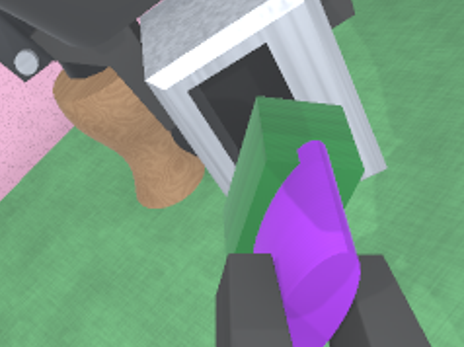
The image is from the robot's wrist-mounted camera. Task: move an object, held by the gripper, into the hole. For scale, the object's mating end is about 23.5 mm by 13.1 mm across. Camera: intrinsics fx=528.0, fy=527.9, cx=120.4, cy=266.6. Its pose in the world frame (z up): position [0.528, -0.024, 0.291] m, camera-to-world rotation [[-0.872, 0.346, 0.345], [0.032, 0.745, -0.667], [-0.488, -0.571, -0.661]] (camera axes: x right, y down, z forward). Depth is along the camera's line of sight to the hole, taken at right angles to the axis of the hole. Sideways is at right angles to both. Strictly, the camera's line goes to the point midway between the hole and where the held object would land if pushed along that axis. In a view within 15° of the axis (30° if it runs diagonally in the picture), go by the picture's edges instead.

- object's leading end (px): x=275, y=159
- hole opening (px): x=256, y=122
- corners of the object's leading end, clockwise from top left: x=256, y=96, x=337, y=104, x=291, y=211, x=225, y=203
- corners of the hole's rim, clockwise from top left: x=186, y=91, x=266, y=42, x=320, y=151, x=249, y=187
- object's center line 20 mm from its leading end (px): x=291, y=243
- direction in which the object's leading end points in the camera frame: [0.08, -0.75, 0.66]
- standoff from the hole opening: 9.0 mm
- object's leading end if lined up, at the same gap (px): x=267, y=151
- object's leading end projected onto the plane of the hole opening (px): x=265, y=130
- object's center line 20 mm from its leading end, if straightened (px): x=305, y=238
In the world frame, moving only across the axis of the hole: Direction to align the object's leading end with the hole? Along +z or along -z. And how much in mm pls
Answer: +z, 2.3 mm
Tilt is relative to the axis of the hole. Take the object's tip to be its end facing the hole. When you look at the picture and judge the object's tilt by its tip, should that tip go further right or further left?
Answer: The tip should go further left.
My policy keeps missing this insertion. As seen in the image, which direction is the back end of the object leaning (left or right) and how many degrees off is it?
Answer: Left, 6 degrees
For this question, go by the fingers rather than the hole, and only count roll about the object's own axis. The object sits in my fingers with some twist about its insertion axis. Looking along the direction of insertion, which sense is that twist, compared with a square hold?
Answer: Clockwise
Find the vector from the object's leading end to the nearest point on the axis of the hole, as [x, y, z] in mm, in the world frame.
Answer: [0.8, -0.1, 2.3]
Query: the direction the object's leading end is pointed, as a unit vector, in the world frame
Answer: [-0.10, -0.99, -0.05]
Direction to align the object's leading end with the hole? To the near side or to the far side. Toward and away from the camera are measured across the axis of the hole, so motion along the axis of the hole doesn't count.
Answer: near side
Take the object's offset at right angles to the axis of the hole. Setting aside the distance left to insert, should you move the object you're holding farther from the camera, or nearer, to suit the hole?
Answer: Nearer
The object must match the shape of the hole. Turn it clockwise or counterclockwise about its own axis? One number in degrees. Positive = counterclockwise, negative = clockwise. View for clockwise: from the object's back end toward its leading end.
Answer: +39
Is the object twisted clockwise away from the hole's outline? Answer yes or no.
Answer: Yes
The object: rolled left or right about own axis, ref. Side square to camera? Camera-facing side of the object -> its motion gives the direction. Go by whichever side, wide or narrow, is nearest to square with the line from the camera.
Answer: right
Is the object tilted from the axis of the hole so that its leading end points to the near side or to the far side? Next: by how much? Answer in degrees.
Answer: 0 degrees
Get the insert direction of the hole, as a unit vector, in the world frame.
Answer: [0.00, -1.00, -0.05]
